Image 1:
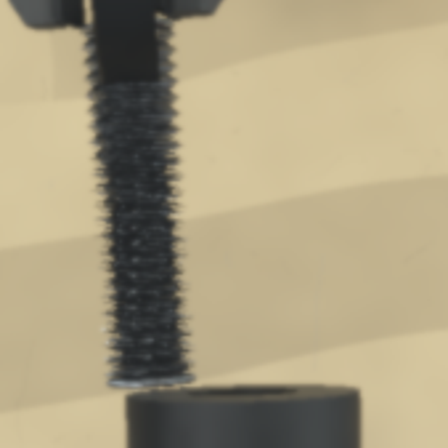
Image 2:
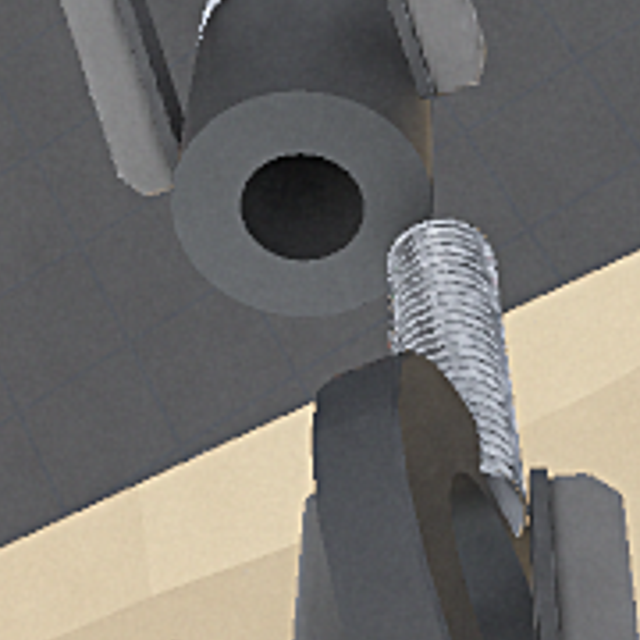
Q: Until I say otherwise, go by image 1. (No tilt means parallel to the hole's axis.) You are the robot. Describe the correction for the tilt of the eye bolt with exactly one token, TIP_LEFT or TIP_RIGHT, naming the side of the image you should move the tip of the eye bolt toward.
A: TIP_LEFT
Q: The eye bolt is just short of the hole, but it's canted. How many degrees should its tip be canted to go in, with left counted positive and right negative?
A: +2°
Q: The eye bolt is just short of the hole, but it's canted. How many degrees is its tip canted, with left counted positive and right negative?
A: -2°
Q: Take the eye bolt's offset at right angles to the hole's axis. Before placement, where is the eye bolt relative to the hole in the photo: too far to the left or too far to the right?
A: It's too far to the left.
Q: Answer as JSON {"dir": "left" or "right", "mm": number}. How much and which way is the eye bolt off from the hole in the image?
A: {"dir": "left", "mm": 7}
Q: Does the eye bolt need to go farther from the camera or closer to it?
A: Closer to the camera, by 8 mm.
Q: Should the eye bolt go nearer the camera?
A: Yes
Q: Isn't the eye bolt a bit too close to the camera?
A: No
